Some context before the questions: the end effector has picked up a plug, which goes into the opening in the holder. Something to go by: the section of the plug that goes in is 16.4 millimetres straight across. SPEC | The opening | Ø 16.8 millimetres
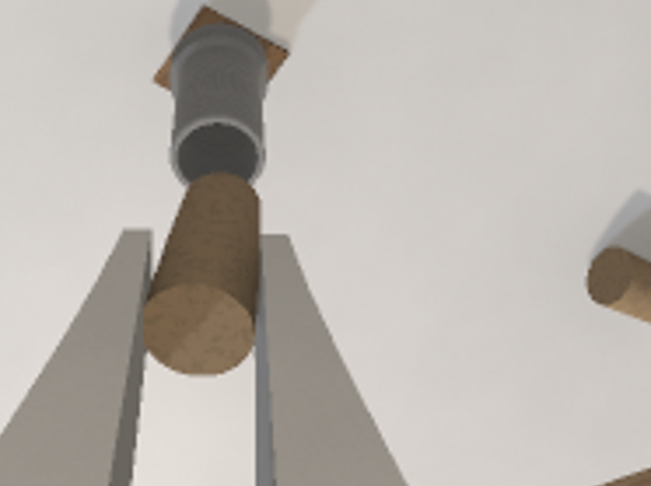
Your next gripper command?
Tilt the plug's rear end 6° to the right, pivoting on its tip. Shift the plug 1.0 mm to the left and 4.4 mm further from the camera. Then slide it straight in.
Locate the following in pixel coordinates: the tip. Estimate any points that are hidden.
(222, 206)
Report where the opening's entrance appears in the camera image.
(217, 158)
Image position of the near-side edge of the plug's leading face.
(222, 172)
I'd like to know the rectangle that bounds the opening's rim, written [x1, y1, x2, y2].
[177, 123, 258, 192]
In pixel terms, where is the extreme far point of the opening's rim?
(217, 192)
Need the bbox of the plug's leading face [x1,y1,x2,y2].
[183, 172, 261, 239]
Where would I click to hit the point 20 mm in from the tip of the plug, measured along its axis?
(208, 274)
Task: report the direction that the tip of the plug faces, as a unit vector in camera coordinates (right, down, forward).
[0.08, -0.42, 0.91]
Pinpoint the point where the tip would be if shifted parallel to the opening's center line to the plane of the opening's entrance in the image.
(222, 140)
